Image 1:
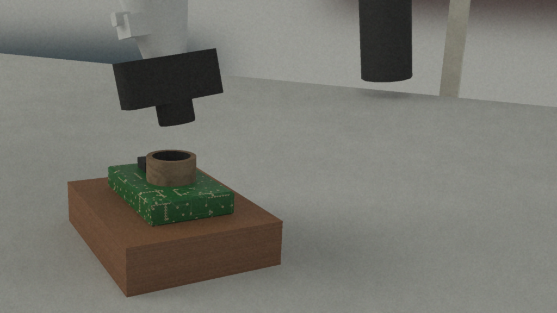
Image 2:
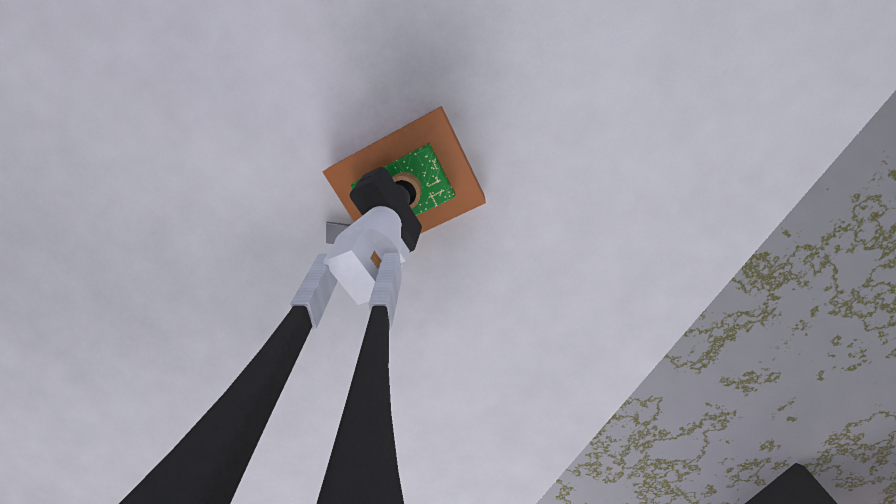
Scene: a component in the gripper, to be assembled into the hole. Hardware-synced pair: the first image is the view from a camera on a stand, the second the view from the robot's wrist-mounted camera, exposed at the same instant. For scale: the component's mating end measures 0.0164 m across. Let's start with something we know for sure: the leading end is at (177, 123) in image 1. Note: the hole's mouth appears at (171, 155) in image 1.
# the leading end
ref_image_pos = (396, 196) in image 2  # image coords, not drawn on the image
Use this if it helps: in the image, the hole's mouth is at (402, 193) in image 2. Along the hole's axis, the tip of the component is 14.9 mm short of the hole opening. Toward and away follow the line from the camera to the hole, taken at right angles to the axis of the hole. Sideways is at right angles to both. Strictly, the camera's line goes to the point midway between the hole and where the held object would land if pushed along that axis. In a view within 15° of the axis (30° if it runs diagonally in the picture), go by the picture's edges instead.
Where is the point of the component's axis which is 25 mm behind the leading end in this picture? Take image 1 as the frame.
(167, 67)
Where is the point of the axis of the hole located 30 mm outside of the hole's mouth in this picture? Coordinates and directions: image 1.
(171, 89)
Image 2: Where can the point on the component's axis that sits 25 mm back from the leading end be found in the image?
(386, 217)
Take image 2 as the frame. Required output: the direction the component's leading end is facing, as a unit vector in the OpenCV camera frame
[0.12, -0.57, 0.81]
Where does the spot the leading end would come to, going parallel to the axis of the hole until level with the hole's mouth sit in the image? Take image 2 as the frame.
(400, 189)
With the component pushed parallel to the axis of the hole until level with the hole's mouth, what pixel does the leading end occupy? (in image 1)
(177, 155)
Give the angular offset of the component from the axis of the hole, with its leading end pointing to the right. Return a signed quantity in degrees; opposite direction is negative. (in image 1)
11
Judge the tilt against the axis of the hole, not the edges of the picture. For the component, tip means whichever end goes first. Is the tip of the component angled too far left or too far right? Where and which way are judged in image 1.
Too far right
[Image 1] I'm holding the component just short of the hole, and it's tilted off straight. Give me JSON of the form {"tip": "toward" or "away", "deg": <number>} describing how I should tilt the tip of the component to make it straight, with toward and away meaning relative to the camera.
{"tip": "away", "deg": 6}
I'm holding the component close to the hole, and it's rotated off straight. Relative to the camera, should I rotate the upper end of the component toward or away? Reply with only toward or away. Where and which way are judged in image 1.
toward
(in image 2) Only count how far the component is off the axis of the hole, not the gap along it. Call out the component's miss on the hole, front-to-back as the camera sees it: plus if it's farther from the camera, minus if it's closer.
-1 mm
